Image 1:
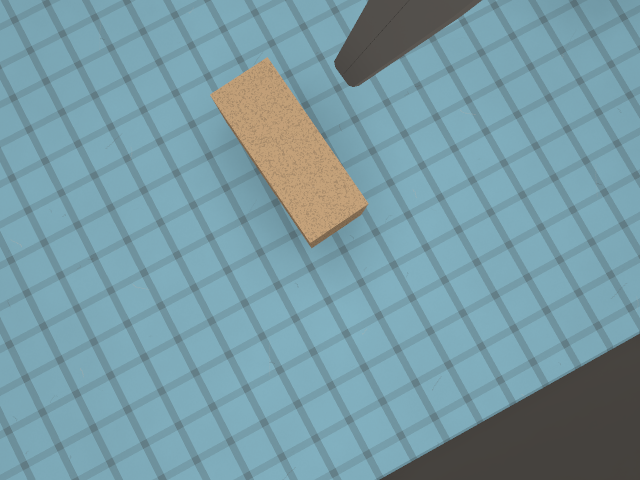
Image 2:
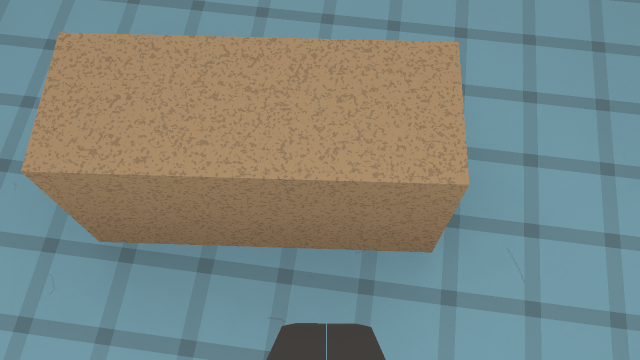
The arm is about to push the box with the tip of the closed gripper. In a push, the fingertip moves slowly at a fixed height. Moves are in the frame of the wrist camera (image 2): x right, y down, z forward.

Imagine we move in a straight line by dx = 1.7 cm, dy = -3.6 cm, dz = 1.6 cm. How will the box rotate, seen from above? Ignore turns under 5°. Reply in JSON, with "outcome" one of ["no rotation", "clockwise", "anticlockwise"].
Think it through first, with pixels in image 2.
The push goes from (326, 333) to (408, 135).
In image 2, it goes mostly up.
The center of mass is at (261, 151). Projected to the push's height, it's at (254, 122).
The push's line passes right of the center of mass.
Pushing up, right of the center of mass, turns it counterclockwise.
Answer: {"outcome": "anticlockwise"}

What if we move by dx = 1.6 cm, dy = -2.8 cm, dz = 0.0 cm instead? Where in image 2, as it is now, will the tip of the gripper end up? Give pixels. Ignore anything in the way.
(417, 174)
